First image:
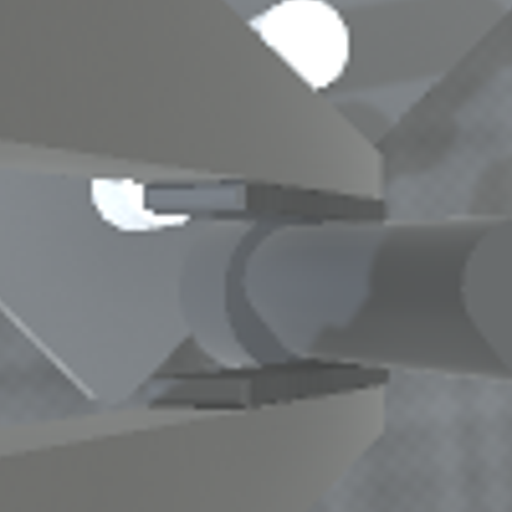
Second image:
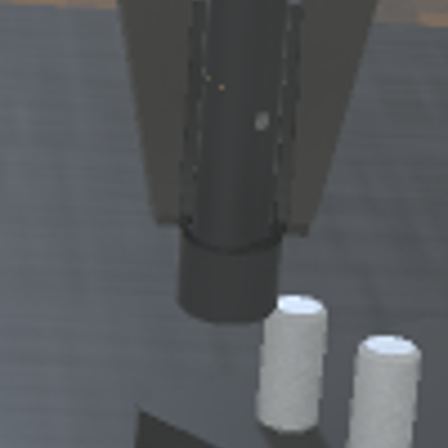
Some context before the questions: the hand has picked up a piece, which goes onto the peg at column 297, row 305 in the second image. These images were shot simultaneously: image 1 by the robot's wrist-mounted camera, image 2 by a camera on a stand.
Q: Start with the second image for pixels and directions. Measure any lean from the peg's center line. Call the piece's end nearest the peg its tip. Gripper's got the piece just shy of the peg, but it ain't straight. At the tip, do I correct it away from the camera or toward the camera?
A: Toward
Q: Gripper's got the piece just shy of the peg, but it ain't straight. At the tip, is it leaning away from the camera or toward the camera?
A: Away
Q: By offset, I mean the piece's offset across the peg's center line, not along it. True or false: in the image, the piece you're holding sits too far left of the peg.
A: True
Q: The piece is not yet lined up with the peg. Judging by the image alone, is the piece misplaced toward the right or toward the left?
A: Toward the left
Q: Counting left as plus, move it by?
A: -10.2 mm
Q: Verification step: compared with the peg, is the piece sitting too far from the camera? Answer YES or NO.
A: NO
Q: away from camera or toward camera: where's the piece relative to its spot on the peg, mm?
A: toward camera, 7.8 mm
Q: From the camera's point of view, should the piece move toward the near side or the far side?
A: Toward the far side.
